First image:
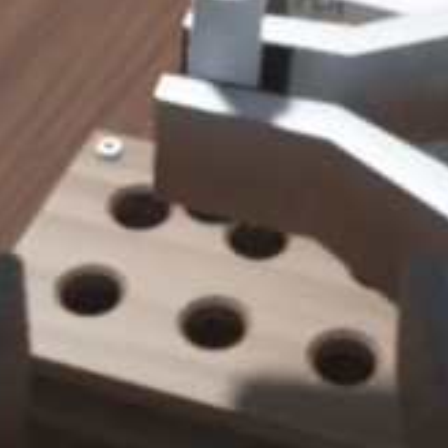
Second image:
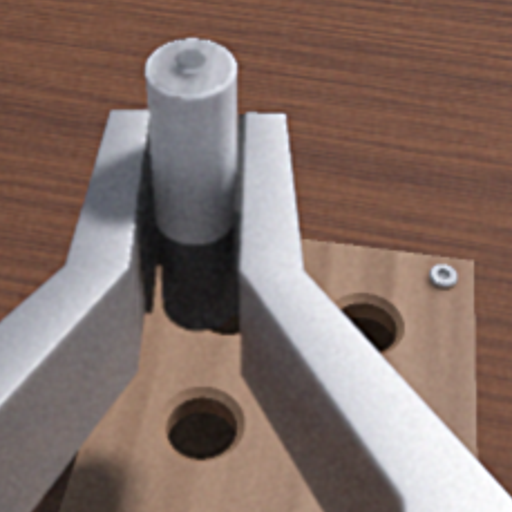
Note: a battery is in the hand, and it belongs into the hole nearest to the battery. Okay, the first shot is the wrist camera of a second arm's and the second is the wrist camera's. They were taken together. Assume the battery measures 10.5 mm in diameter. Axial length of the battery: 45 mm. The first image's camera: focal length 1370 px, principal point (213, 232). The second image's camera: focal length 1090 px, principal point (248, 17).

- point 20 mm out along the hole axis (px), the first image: (214, 240)
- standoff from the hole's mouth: 28.0 mm
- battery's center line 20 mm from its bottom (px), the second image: (195, 206)
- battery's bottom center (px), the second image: (199, 302)

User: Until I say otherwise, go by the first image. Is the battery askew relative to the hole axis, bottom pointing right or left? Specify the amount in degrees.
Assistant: 3° left

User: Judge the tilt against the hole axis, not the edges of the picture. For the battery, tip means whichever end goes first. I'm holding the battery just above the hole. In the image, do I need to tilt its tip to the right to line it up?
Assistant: Yes

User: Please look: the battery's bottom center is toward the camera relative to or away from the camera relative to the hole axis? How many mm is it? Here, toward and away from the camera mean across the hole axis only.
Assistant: 0.1 mm toward
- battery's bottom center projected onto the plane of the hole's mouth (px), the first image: (214, 323)
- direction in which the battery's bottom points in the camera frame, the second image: [-0.01, 0.78, 0.62]
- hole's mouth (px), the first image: (214, 322)
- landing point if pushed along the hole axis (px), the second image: (200, 423)

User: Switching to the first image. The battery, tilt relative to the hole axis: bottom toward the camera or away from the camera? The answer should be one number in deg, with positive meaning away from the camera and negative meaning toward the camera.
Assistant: +1
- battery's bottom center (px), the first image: (213, 204)
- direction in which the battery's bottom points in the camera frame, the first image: [-0.05, 0.71, 0.70]
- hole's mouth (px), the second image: (201, 423)
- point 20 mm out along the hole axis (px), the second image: (200, 339)

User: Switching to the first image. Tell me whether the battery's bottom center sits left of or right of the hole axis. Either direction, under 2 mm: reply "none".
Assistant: none

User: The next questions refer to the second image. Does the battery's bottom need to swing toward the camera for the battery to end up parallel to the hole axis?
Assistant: yes
